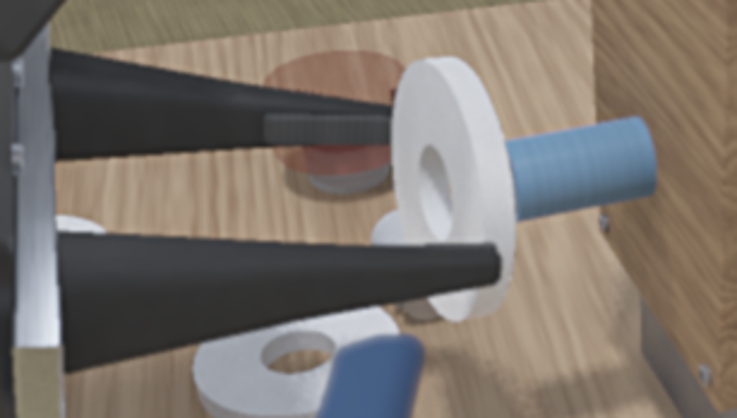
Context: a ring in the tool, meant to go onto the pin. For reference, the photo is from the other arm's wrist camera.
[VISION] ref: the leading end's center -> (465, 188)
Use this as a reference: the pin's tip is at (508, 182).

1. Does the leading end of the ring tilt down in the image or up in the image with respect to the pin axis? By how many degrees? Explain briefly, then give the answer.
Leading end at (465, 188)
10 mm back along its center line: (415, 194)
If it were straight, that would be at (414, 197)
The difference has a component of 2.9 px up in the image
At about 5.28 px/mm, that's 2.9 / 5.28 = 0.5 mm
Its back end leans asin(0.5 / 10) = 3° that way, so its leading end points down in the image
Answer: Down, 3°
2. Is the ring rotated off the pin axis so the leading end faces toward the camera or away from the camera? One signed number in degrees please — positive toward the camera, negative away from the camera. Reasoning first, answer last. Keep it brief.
If it were straight, the ring would be seen about 80° from end-on
It's seen about 70° from end-on
Its back end leans 80 - 70 = 10° toward the camera, so its leading end points away from the camera
Answer: -10
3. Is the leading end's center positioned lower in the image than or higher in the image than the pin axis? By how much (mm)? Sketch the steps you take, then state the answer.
Leading end at (465, 188), pin at (508, 182)
Gap along the axis ≈ 9.4 mm
Pushed straight on, it lands at (512, 179)
Its miss has a component of 2.5 px up in the image
Scale that way ≈ 5.1 px/mm
Offset = 2.5 / 5.1 = 0.5 mm
Answer: Higher, 0.5 mm
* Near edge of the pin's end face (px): (516, 181)
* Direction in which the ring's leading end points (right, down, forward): [0.87, -0.16, 0.46]
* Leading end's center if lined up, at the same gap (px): (461, 191)
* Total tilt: 10°
